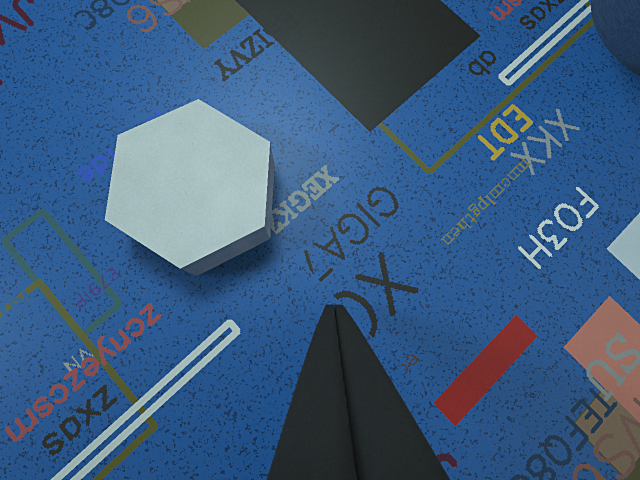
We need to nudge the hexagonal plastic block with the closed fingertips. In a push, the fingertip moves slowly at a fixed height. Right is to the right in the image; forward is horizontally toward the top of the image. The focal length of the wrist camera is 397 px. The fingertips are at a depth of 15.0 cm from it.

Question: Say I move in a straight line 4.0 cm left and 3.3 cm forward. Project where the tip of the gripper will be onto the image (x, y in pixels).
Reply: [232, 223]

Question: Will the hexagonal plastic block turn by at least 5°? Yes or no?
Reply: No
